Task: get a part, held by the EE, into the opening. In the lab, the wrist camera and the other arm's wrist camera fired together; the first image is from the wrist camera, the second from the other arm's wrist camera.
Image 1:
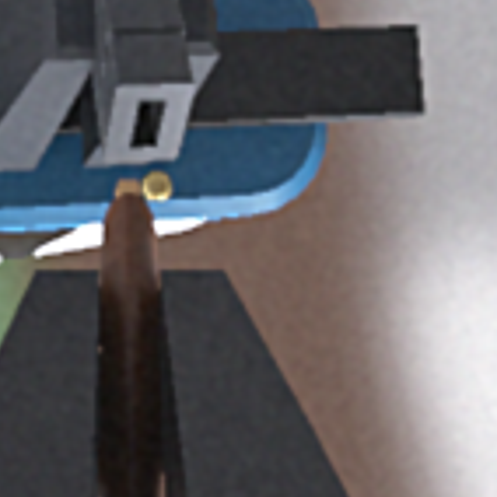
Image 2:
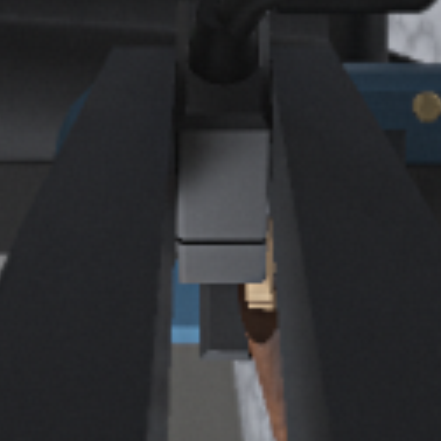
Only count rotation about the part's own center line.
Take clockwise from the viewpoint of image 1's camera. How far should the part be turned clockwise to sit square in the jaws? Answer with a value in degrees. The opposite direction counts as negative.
0
